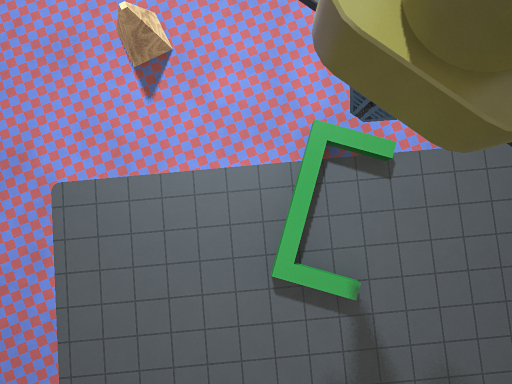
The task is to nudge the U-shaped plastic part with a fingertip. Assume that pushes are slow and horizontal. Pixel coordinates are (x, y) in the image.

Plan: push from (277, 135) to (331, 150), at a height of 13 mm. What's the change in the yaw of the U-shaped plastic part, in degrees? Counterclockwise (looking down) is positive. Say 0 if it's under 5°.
-14
